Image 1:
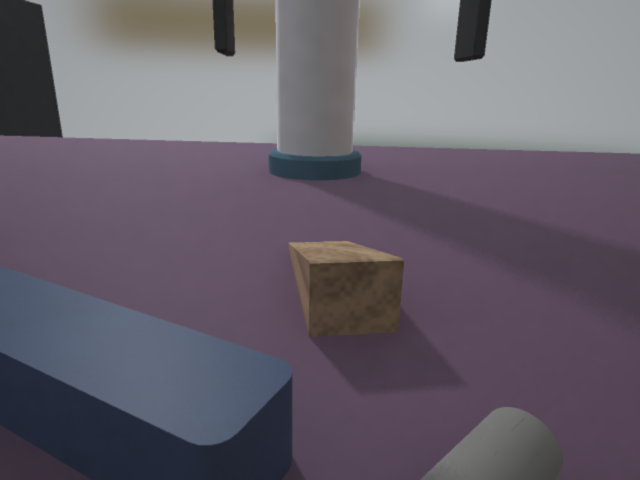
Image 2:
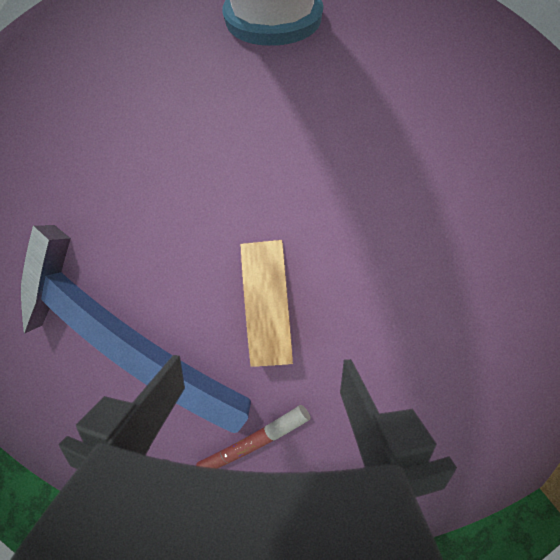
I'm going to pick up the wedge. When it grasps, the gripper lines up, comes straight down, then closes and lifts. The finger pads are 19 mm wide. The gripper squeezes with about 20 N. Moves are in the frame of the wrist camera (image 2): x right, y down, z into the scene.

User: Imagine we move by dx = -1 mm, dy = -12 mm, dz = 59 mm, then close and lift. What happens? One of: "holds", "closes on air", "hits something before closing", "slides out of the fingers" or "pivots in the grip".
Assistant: closes on air
